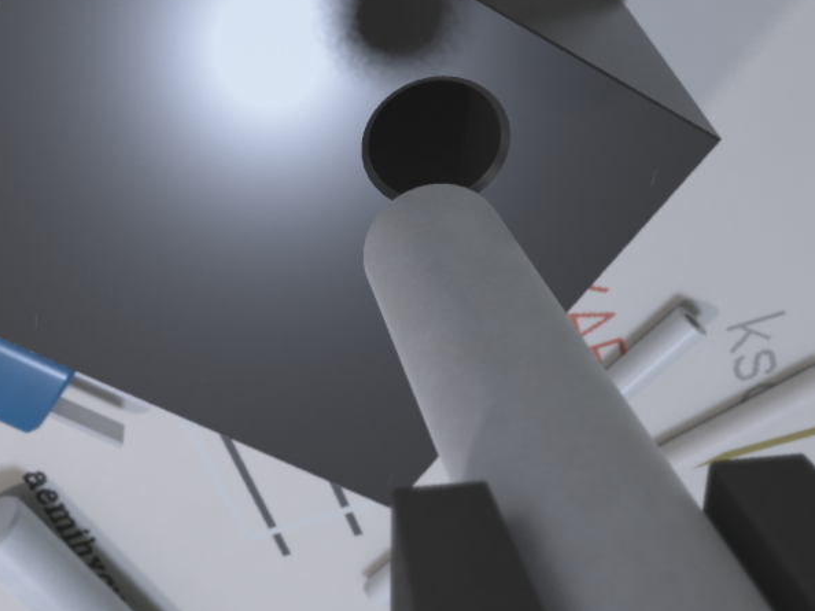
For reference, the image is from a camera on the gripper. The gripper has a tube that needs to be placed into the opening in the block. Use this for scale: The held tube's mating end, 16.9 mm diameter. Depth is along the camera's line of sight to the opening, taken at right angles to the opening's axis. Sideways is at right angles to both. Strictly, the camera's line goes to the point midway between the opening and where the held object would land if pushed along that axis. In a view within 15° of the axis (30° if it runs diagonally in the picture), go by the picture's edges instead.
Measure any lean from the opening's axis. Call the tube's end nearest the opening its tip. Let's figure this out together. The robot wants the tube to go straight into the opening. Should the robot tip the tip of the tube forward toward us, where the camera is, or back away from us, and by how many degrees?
Forward toward us, 6 degrees.

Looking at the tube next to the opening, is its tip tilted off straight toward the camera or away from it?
Its tip is tilted off away from the camera.

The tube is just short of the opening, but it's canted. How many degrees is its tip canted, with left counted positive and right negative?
+6°

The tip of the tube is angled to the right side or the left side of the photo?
It is angled to the left side.

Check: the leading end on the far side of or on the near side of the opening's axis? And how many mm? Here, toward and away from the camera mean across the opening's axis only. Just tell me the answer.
Near side, 5.6 mm

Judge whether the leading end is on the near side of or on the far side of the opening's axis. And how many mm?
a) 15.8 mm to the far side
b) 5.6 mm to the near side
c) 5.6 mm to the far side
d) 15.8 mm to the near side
b

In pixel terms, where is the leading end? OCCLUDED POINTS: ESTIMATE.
(432,247)

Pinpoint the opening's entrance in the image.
(435,144)

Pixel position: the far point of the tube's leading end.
(448,300)

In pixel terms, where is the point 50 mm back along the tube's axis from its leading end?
(558,484)

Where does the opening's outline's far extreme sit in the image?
(450,199)

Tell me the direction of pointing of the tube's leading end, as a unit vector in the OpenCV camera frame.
[-0.05, -0.47, 0.88]

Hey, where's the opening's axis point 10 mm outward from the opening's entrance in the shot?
(445,178)

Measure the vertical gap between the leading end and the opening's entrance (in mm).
34.2 mm

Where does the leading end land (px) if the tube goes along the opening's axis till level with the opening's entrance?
(398,120)
